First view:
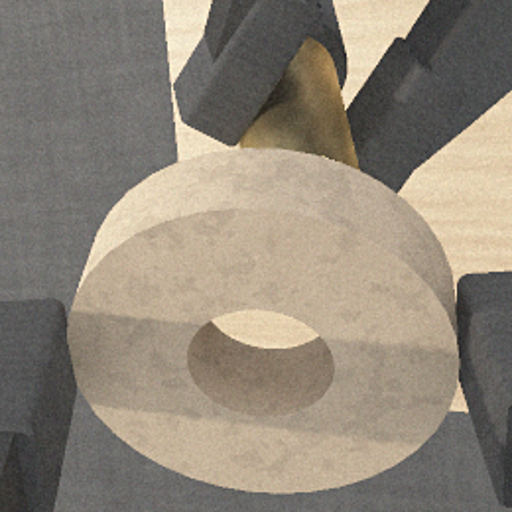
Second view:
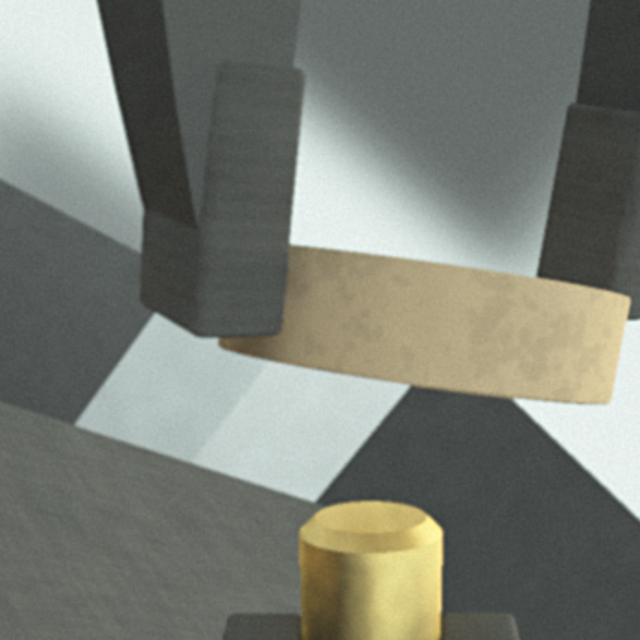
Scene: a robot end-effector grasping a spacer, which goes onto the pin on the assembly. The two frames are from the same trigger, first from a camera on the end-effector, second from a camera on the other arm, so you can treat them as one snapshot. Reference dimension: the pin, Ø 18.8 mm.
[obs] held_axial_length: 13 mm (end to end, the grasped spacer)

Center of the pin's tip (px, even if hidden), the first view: [306, 213]
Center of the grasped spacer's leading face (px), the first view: [269, 298]
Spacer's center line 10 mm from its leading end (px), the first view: [262, 349]
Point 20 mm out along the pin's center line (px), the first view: [321, 302]
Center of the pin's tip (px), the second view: [370, 516]
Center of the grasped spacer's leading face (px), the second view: [413, 373]
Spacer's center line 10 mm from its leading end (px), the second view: [425, 295]
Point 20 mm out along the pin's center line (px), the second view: [370, 364]
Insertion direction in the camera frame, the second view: [0.00, 0.96, 0.28]
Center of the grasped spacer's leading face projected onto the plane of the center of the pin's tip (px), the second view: [412, 507]
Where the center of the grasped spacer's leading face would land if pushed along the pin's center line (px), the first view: [260, 217]
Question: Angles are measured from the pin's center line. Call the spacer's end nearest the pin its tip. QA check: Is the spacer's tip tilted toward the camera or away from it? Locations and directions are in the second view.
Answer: The tip is tilted 5° toward the camera.
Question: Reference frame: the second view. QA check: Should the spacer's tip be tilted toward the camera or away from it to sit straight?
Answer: The tip should be tilted 5° away from the camera.
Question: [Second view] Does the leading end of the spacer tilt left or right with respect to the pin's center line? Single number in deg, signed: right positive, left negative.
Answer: -8
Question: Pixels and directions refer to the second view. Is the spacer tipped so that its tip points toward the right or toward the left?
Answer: Its tip points toward the left.
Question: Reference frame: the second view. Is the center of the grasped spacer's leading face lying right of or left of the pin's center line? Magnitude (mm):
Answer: Right, 5.5 mm
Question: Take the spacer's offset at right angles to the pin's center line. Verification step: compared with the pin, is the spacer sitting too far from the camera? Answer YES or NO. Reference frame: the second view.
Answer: YES
